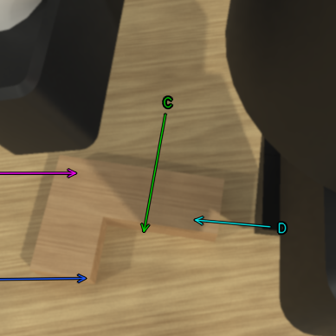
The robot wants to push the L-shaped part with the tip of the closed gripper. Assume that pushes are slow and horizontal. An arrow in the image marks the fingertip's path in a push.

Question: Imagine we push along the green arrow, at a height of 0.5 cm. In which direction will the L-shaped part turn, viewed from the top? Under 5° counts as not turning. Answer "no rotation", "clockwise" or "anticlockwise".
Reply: clockwise
